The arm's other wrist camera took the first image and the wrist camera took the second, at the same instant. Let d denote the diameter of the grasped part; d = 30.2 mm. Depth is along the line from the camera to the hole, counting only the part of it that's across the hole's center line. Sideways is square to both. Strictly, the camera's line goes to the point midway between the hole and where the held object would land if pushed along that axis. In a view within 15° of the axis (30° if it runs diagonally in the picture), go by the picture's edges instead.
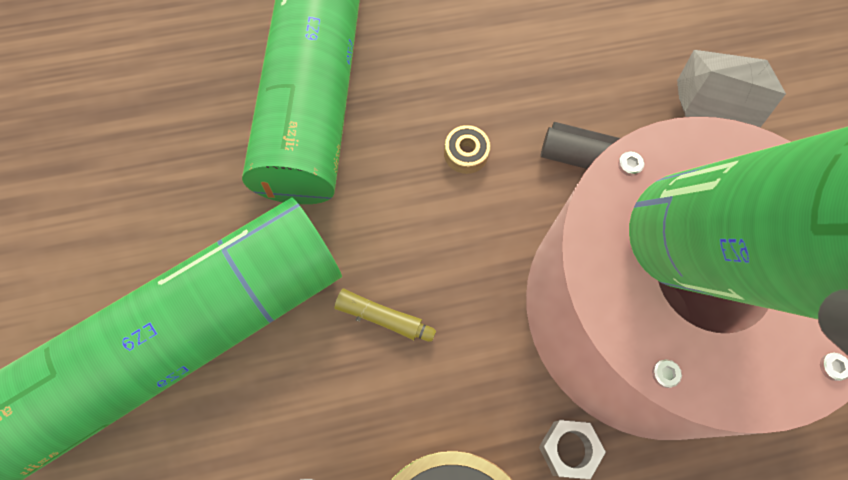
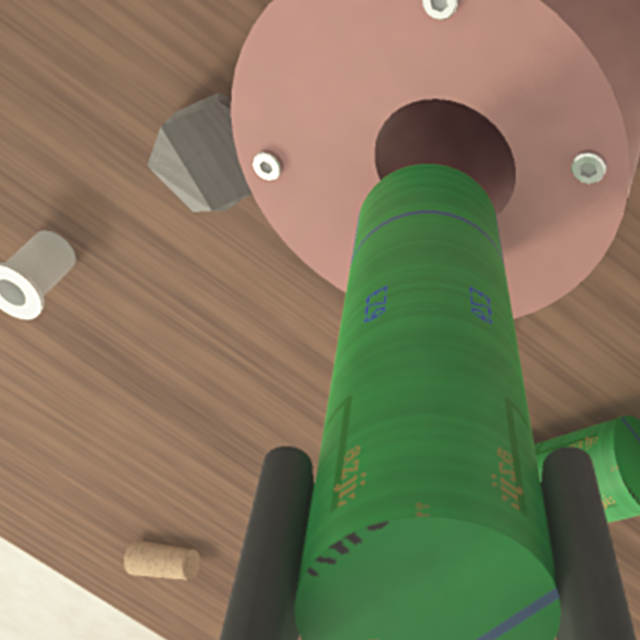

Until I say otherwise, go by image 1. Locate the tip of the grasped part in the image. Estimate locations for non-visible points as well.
(687, 230)
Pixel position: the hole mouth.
(715, 274)
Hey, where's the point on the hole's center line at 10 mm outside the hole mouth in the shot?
(734, 263)
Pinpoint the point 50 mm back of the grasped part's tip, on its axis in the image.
(798, 228)
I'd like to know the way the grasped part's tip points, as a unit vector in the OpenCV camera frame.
[0.03, -0.01, 1.00]
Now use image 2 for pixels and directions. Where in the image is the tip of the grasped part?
(427, 231)
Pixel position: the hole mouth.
(443, 167)
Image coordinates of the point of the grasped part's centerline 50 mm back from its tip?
(427, 350)
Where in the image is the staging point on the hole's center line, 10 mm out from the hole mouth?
(429, 192)
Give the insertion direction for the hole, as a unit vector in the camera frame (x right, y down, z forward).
[0.32, -0.64, 0.70]
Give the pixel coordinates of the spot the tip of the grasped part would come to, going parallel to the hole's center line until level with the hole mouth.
(434, 217)
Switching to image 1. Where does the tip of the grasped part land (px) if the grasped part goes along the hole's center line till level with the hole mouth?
(679, 237)
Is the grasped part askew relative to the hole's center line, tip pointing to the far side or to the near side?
far side
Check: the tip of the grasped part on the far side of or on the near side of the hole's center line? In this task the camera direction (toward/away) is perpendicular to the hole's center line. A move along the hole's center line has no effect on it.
near side
